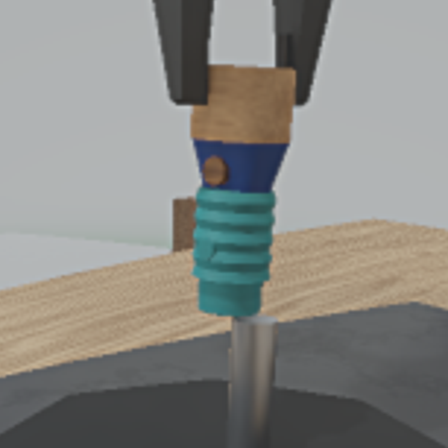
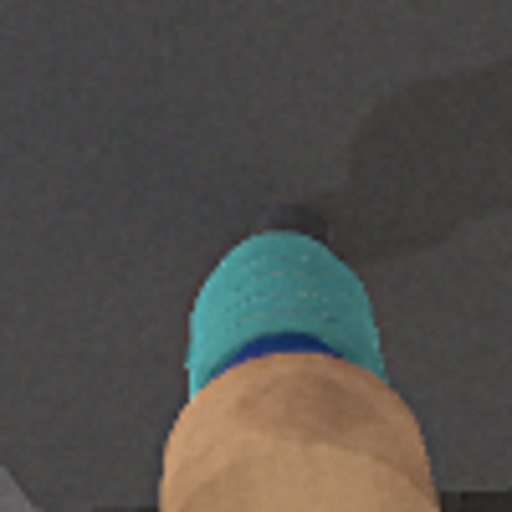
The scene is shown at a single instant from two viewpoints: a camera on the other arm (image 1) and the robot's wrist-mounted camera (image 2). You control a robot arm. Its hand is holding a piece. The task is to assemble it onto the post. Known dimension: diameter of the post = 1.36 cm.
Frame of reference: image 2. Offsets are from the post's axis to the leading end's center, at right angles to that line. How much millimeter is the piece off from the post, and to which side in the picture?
2.5 mm to the left
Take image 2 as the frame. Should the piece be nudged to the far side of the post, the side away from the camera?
Yes
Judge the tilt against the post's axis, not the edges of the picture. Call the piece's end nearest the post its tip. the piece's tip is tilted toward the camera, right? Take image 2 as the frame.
yes
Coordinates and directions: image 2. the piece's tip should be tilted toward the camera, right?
no
